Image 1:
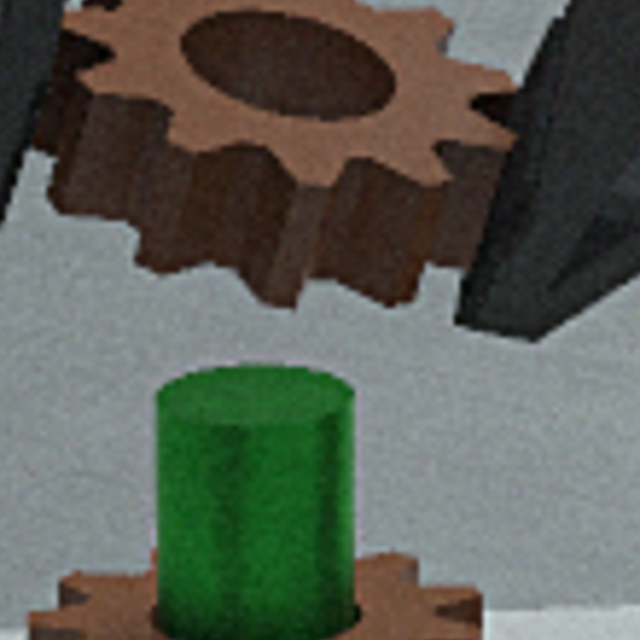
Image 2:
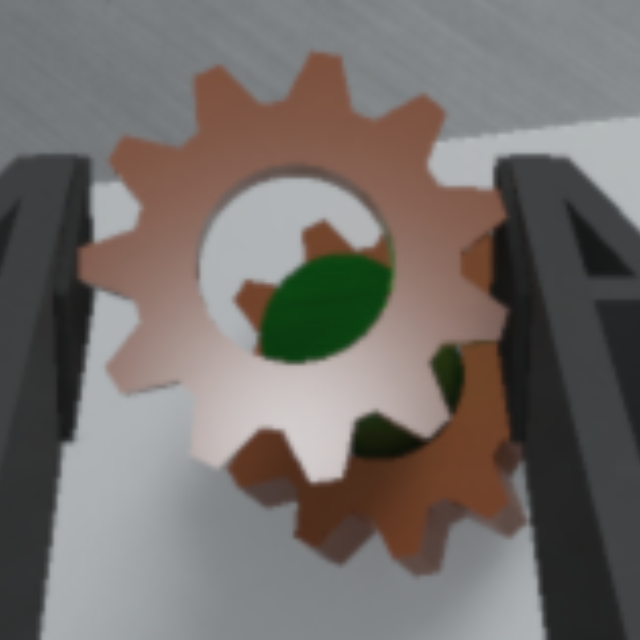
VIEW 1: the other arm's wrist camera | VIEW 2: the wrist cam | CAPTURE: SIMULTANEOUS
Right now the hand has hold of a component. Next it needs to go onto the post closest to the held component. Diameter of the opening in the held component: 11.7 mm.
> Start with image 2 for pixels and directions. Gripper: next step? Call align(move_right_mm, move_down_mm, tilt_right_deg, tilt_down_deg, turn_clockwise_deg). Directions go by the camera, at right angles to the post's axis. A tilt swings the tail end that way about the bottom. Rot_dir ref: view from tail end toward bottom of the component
align(-0.1, 0.8, -14, -12, 0)
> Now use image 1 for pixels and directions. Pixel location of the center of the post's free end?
(253, 394)
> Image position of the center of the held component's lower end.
(253, 186)
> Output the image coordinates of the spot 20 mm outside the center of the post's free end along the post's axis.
(251, 37)
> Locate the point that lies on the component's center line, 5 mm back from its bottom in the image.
(276, 106)
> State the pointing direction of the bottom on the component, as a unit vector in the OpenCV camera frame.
[-0.13, 0.78, 0.62]
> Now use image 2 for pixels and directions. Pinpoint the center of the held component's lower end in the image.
(295, 272)
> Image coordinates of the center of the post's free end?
(338, 331)
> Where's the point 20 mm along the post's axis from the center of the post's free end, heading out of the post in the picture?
(257, 245)
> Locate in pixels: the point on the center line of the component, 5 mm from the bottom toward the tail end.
(295, 266)
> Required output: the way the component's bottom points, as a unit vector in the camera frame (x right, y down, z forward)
[0.00, 0.18, 0.98]
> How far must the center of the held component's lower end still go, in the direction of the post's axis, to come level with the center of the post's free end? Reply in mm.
11.5 mm
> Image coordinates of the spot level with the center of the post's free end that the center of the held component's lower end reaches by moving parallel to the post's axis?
(339, 319)
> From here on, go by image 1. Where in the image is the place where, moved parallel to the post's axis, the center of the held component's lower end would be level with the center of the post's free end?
(254, 390)
